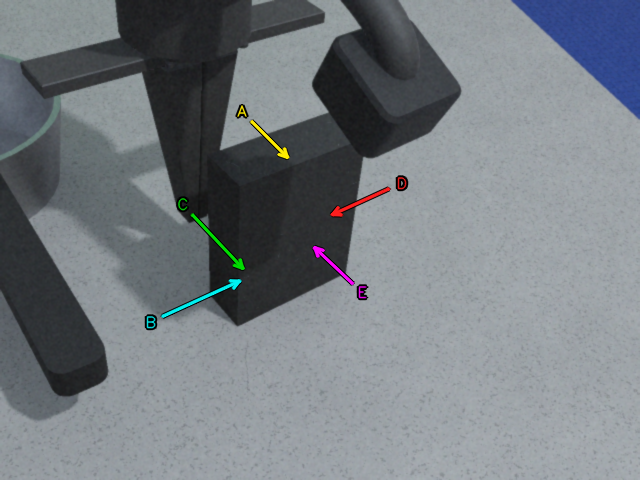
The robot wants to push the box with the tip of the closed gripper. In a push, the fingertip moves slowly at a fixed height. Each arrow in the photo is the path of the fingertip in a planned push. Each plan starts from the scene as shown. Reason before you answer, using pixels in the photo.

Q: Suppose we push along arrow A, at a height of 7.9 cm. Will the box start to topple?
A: Center of mass: (283, 220)
Path: (251, 121) to (287, 157)
The push is 7.9 cm up, and the edge of the base is 1.3 cm past the center of mass.
Tipping takes table friction over about 0.2, and most tables have more.
Answer: Yes.

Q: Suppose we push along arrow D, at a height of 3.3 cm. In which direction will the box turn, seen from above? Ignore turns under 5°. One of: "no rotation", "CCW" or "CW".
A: Center of mass: (283, 220)
Path: (388, 189) to (332, 214)
Looking along the push, its line passes 0.1 cm left of the center of mass.
That leaves almost no lever to turn it.
Answer: no rotation
